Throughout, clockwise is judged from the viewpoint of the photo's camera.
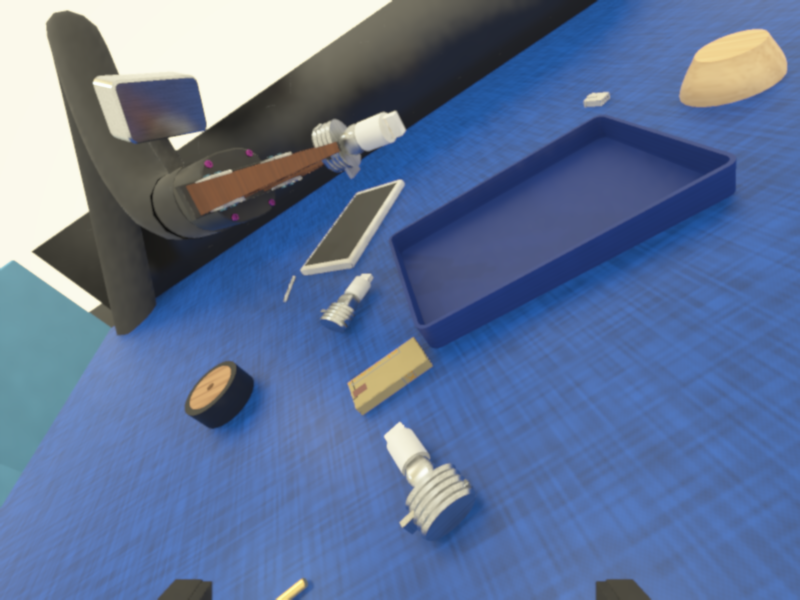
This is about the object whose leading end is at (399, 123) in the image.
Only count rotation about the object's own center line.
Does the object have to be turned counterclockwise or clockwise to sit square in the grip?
clockwise
